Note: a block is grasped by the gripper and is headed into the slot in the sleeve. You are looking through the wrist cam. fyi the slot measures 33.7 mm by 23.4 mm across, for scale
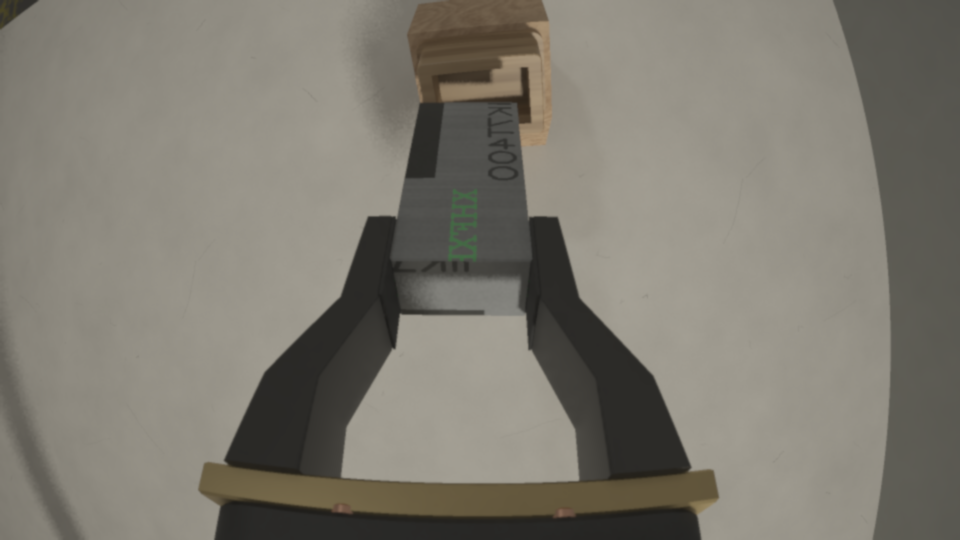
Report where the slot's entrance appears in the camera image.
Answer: [483, 99]
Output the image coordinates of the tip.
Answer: [468, 128]
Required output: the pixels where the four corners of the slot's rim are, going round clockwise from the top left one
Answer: [431, 75], [528, 66], [531, 123], [441, 130]
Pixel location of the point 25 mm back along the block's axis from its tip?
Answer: [466, 174]
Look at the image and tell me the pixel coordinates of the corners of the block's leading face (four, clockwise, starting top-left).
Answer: [419, 102], [516, 102], [513, 154], [423, 153]
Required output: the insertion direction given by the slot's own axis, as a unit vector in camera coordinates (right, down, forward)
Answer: [-0.01, -0.75, 0.67]
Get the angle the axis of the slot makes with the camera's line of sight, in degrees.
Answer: 29
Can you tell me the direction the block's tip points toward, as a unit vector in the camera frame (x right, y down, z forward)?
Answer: [-0.01, -0.75, 0.67]
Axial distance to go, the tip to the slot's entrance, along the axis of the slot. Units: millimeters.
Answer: 19.3 mm
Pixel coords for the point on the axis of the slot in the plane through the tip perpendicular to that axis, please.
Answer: [482, 127]
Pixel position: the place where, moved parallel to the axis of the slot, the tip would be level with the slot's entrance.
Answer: [469, 100]
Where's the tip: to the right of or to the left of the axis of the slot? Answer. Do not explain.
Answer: left
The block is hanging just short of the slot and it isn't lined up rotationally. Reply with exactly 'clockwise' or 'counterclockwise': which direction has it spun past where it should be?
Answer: clockwise
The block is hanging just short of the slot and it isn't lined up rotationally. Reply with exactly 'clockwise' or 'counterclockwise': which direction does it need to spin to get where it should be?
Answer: counterclockwise
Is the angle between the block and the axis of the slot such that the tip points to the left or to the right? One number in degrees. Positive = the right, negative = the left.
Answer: 0
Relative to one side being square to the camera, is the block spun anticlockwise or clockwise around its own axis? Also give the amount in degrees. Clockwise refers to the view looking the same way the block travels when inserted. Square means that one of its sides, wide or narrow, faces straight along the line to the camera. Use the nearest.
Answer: 3° anticlockwise
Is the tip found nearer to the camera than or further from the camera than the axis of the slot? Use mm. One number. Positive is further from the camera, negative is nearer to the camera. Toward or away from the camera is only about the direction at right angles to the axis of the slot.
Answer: 0.4
